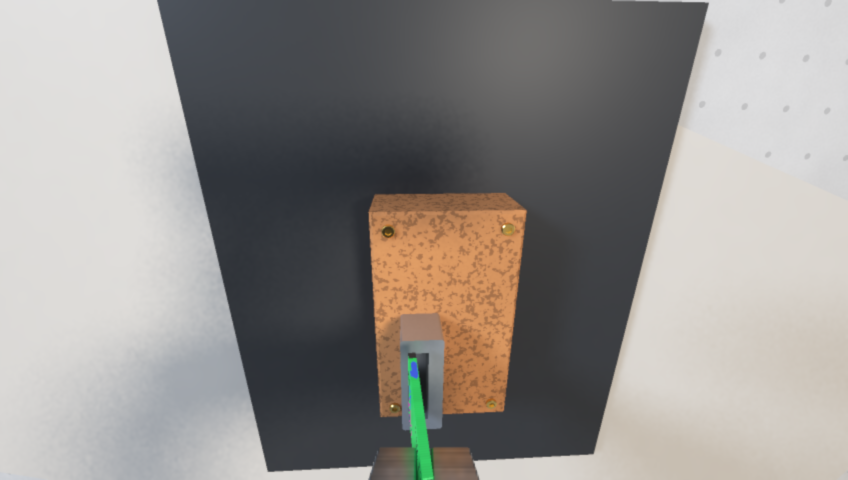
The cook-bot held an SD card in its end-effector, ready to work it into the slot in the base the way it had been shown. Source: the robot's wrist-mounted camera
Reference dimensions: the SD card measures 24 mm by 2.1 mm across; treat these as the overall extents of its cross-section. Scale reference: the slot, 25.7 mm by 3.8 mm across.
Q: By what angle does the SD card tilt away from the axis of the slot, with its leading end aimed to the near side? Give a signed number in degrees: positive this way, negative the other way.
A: 6

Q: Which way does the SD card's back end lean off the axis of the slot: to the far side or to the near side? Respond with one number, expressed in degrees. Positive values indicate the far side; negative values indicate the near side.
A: 6

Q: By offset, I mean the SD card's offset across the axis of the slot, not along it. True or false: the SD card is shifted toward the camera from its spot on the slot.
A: True

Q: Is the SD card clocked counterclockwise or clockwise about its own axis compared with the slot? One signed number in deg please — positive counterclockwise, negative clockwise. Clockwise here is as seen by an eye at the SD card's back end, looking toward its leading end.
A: 0

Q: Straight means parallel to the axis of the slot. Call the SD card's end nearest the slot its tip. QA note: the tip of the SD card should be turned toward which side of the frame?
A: Right

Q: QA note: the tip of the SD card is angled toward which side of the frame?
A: Left
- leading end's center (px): (411, 382)
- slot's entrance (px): (422, 387)
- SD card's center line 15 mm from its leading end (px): (417, 432)
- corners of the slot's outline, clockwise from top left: (415, 353), (428, 352), (428, 418), (416, 419)
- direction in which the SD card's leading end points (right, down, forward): [-0.13, -0.45, 0.88]
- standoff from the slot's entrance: 3.6 mm
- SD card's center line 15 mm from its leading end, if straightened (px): (413, 428)
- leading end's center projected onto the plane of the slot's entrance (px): (411, 373)
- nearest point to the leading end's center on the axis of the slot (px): (422, 396)
